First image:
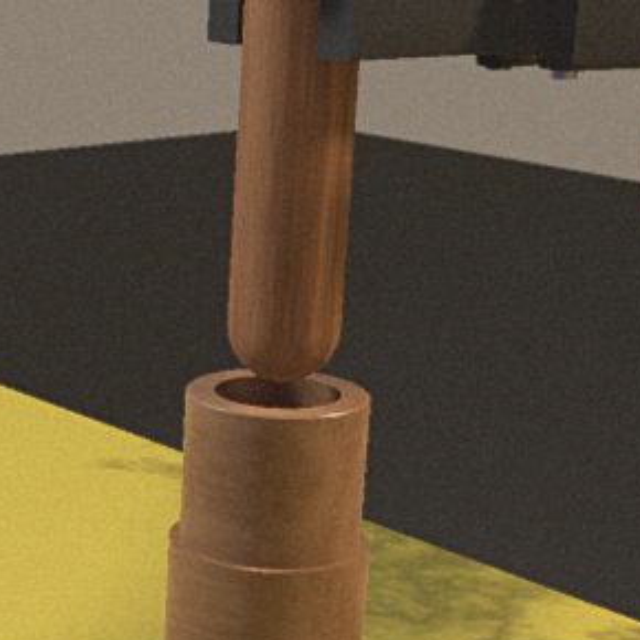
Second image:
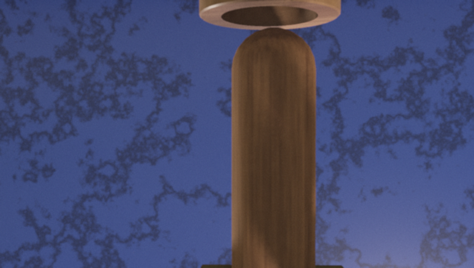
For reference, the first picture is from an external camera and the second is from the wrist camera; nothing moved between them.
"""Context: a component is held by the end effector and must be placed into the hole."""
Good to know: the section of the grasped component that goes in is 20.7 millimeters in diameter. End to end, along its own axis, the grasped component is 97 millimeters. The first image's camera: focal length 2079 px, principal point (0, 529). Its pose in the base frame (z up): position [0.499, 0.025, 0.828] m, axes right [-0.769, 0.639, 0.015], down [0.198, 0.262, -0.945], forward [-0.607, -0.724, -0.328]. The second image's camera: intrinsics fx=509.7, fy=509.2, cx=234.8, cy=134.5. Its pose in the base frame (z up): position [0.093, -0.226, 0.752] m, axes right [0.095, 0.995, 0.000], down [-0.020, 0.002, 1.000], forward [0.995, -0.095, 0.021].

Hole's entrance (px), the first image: (277, 391)
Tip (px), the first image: (280, 379)
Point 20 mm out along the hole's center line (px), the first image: (284, 286)
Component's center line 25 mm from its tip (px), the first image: (289, 245)
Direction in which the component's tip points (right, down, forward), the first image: [-0.01, 0.94, 0.33]
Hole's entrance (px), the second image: (269, 17)
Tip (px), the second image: (273, 28)
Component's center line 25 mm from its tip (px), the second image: (273, 130)
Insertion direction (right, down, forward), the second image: [0.00, -1.00, -0.02]
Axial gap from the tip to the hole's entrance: 2.8 mm
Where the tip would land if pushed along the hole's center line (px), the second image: (273, 17)
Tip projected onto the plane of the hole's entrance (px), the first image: (279, 393)
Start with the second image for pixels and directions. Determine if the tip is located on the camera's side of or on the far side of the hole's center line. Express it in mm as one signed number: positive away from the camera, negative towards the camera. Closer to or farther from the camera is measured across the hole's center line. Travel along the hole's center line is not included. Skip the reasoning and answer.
0.5
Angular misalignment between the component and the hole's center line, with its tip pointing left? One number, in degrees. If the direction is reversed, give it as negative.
0
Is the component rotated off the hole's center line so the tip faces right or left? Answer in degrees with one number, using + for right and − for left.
0
